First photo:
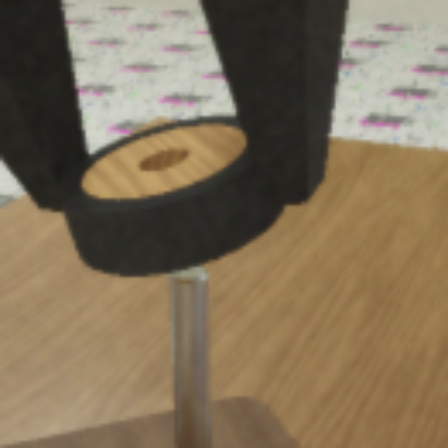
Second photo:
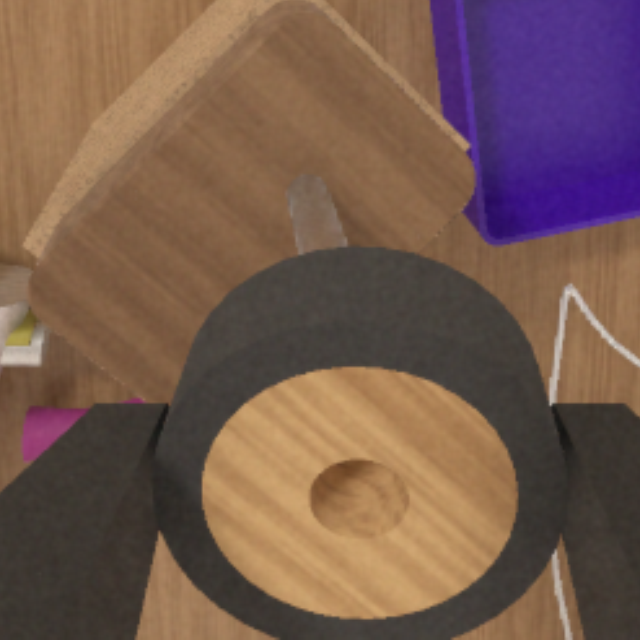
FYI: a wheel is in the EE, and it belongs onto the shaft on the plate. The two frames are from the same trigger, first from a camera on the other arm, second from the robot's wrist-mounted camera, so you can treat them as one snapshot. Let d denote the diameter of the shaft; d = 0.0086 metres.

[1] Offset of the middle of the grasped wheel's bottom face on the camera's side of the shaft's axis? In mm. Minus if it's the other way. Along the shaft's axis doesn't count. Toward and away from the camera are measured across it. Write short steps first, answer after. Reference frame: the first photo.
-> The first photo: leading end at (182, 222), shaft at (188, 271)
The second photo: leading end at (361, 401), shaft at (349, 337)
Let g be the gap along the axis, d the offset away from the first photo's camera, and s the offset to the right in the first photo
s ≈ -1.0 mm
In the first photo it looks 10.1 mm out along the axis: 0.9 g + 0.43 d = 10.1
In the second photo it looks 7.4 mm out along the axis: 0.53 g - 0.83 d - 0.18 s = 7.4
Solving: g = 11.8 mm, d = -1.2 mm
=> 1.2
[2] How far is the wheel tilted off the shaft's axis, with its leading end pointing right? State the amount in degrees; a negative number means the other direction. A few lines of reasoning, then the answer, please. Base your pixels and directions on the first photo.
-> Leading end at (182, 222)
10 mm back along its center line: (169, 178)
If it were straight, that would be at (180, 176)
The difference has a component of 11.7 px left
At about 5.01 px/mm, that's 11.7 / 5.01 = 2.3 mm
Its rear end leans asin(2.3 / 10) = 13° that way, so its leading end points right
=> 13
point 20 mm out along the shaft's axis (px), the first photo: (185, 182)
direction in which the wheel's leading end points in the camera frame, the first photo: [0.25, 0.83, 0.50]
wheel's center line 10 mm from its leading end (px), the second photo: (359, 468)
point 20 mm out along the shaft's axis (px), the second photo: (377, 434)
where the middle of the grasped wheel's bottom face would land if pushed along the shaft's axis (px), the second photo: (346, 347)
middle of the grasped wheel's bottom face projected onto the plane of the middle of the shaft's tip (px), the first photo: (183, 274)
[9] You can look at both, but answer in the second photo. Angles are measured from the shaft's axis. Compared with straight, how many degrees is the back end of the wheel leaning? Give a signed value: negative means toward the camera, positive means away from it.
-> +4°
